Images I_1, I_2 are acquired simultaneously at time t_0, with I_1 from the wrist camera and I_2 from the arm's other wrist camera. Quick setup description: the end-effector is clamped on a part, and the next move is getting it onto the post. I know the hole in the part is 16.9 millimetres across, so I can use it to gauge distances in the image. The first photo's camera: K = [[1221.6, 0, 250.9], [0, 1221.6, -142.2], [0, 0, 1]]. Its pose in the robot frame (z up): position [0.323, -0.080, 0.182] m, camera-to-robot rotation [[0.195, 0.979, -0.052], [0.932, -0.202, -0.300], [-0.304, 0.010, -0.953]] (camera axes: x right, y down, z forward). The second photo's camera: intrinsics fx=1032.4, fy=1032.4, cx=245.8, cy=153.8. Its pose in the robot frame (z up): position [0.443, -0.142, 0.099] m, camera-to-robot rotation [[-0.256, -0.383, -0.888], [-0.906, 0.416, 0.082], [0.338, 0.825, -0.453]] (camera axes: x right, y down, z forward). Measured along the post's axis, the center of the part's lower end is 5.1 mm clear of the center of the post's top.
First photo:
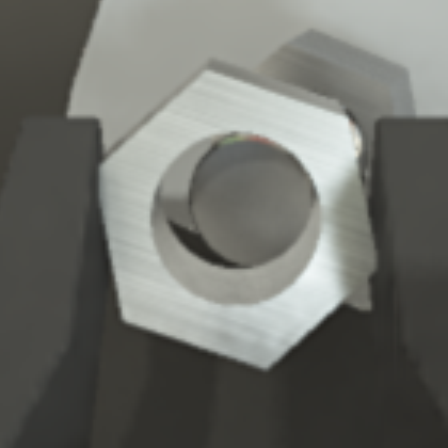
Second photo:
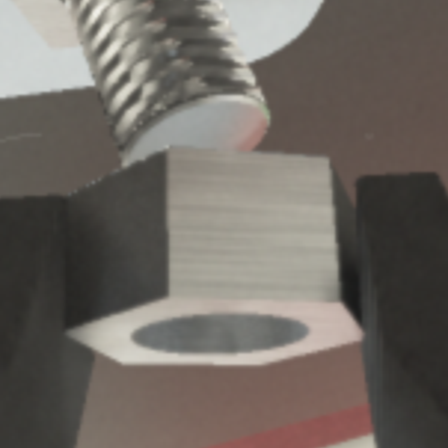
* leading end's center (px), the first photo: [237, 190]
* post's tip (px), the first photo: [250, 203]
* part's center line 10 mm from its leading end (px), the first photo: [236, 210]
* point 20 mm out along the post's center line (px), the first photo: [188, 260]
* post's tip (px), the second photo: [198, 144]
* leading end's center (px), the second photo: [216, 200]
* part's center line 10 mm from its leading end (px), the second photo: [219, 298]
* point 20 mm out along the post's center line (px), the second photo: [268, 326]
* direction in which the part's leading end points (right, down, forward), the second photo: [-0.04, -0.92, 0.39]
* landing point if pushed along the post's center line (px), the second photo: [200, 158]
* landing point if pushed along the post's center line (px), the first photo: [251, 178]
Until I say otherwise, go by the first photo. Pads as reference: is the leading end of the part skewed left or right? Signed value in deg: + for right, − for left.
0
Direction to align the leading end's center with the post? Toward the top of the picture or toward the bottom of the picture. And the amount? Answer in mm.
2.8 mm down
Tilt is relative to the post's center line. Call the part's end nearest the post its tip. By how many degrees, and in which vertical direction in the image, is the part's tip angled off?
5° down
